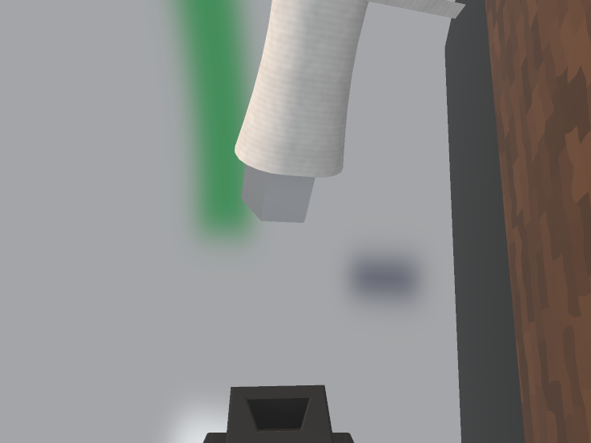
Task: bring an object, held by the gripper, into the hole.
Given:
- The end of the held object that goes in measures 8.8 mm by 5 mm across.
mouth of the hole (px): (278, 412)
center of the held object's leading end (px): (278, 211)
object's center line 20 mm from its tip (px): (312, 36)
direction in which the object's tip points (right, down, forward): [-0.17, 0.83, 0.53]
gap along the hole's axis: 29.8 mm
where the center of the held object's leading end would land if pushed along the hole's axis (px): (277, 382)
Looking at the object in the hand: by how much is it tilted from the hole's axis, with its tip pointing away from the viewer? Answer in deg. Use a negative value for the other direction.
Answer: 4
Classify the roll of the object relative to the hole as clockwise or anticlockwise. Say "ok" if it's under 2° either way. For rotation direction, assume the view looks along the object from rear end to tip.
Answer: anticlockwise
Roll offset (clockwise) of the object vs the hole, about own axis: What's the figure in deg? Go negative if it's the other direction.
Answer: -11
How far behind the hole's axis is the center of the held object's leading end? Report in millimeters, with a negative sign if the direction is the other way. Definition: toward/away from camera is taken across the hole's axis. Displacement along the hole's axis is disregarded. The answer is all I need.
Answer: 5.7
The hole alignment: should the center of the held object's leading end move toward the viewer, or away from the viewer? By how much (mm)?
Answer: toward, 5.7 mm
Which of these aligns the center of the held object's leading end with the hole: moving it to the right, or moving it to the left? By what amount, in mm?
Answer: right, 0.2 mm
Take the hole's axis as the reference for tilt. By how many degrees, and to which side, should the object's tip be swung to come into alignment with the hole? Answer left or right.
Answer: 10 degrees, right
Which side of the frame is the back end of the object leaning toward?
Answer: Right
